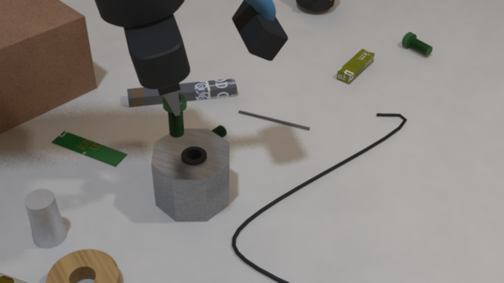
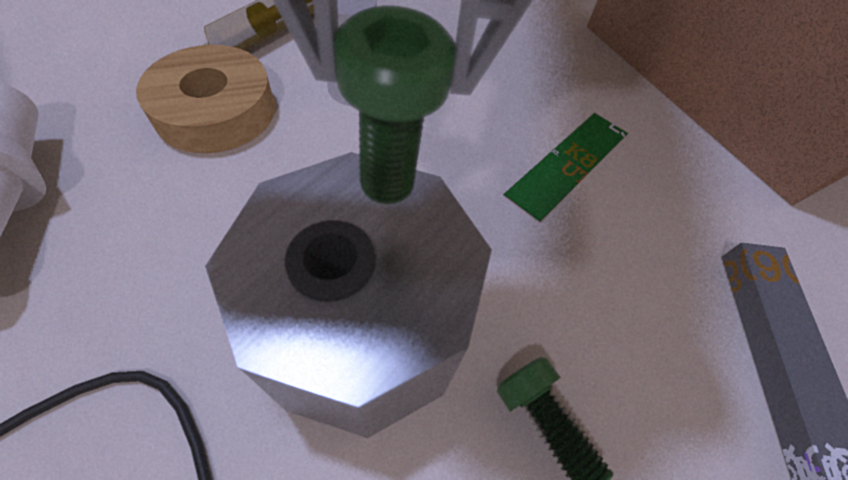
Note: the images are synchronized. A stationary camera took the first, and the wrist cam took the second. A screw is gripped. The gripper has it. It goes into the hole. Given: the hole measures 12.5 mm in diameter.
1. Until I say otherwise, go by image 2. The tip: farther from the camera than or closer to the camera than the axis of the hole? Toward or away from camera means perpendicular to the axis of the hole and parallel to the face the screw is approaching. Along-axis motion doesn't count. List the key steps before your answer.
Image 2: tip at (386, 183), hole at (330, 255)
Image 1: tip at (176, 133), hole at (194, 154)
Let g be the gap along the axis, d the offset away from image 2's camera, and s the offset to the right in image 2
s ≈ 14.2 mm
In image 2 it looks 12.7 mm out along the axis: 0.5 g + 0.86 d - 0.12 s = 12.7
In image 1 it looks 17.4 mm out along the axis: 0.74 g - 0.25 d + 0.62 s = 17.4
Solving: g = 14.4 mm, d = 8.4 mm
Final answer: Farther
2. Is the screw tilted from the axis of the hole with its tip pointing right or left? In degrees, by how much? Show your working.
Tip at (386, 183)
30 mm back along its center line: (395, 65)
If it were straight, that would be at (387, 64)
The difference has a component of 7.6 px right
At about 6.24 px/mm, that's 7.6 / 6.24 = 1.2 mm
Its rear end leans asin(1.2 / 30) = 2° that way, so its tip points left
Final answer: 2° left
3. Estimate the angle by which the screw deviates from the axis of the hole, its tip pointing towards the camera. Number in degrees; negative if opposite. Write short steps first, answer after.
If it were straight, the screw would be seen about 39° from end-on
It's seen about 39° from end-on
Its rear end leans 39 - 39 = 0°
Final answer: 0
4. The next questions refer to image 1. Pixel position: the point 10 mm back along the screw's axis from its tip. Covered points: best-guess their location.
(176, 123)
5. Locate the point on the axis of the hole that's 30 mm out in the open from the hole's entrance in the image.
(192, 125)
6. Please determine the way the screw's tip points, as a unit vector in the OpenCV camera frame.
[-0.03, 0.78, 0.62]
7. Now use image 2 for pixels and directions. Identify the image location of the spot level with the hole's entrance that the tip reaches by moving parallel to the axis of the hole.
(386, 220)
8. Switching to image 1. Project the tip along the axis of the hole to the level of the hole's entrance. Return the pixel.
(177, 146)
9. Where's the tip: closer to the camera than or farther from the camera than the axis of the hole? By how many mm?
10.4 mm farther
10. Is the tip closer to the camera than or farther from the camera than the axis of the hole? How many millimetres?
10.4 mm farther
